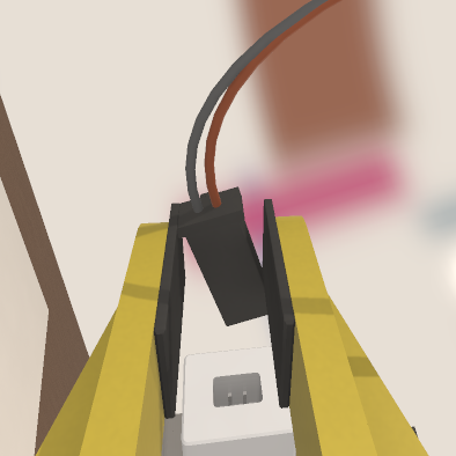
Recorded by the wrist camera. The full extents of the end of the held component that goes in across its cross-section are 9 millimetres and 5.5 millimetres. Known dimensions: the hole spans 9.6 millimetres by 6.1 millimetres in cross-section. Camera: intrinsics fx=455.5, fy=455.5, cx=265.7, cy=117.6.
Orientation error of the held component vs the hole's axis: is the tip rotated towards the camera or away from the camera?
away
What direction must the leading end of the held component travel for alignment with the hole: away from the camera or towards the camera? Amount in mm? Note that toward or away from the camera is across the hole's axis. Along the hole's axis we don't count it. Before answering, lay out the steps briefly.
Tip at (248, 308), hole at (237, 389)
Gap along the axis ≈ 20.3 mm
Pushed straight in, it lands at (248, 378)
Its miss has a component of 10.7 px away from the camera
Scale that way ≈ 4.83 px/mm
Offset = 10.7 / 4.83 = 2.2 mm
So: 2.2 mm towards
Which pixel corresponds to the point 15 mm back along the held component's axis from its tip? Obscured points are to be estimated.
(225, 250)
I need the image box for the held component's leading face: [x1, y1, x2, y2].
[224, 289, 274, 328]
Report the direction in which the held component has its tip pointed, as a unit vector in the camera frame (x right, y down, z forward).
[0.24, 0.84, 0.48]
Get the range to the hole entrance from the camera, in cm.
10.6 cm
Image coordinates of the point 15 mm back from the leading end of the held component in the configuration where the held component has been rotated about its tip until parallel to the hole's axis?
(249, 245)
